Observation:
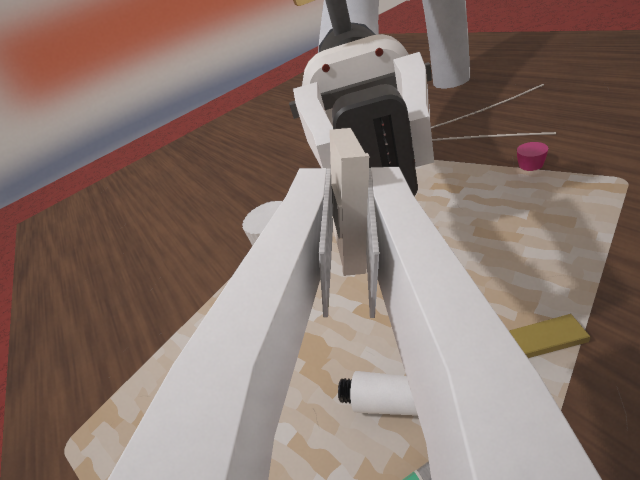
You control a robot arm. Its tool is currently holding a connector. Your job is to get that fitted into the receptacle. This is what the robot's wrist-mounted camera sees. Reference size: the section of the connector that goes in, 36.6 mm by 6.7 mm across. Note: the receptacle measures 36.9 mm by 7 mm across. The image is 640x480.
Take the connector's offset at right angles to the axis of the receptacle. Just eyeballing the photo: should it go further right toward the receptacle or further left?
It should go further right.
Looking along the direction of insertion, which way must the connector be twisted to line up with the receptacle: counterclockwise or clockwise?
counterclockwise
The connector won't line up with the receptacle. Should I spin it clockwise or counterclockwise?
Spin it 13° counterclockwise.
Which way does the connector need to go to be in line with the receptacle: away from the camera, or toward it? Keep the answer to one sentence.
It needs to go away from the camera.
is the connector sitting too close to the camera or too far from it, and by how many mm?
too close to the camera, 10.8 mm
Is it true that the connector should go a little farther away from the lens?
Yes
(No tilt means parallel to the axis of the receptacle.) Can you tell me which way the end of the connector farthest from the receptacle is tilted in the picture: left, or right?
Right
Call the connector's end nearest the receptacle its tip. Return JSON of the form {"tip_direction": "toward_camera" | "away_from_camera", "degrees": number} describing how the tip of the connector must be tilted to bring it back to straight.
{"tip_direction": "toward_camera", "degrees": 2}
